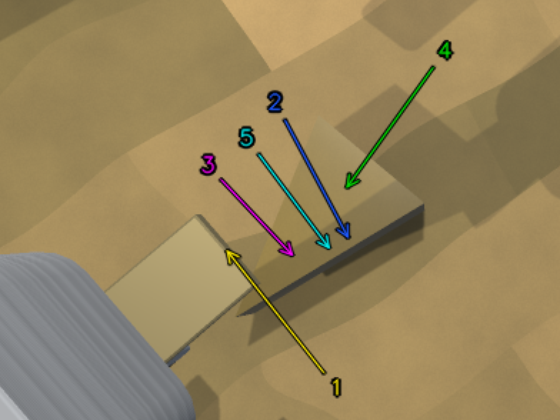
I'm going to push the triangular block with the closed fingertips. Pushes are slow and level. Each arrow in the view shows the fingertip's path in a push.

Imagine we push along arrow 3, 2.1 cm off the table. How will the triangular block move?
It slides, and turns counterclockwise by about 30° (seen from above).
